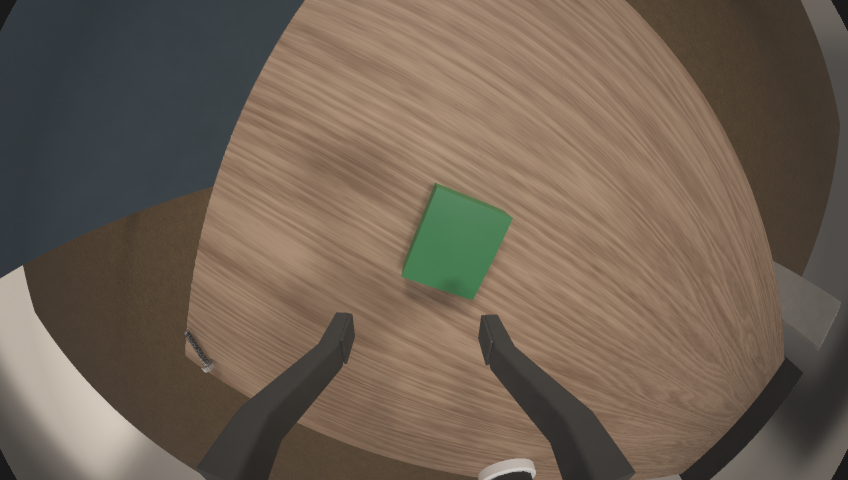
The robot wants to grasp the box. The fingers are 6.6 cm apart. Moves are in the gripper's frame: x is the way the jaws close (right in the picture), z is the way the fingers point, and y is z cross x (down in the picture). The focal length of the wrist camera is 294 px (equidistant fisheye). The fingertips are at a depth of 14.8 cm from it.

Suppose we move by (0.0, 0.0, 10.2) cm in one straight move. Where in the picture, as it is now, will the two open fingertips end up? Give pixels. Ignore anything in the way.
(378, 254) and (457, 255)

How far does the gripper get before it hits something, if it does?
About 6.3 cm
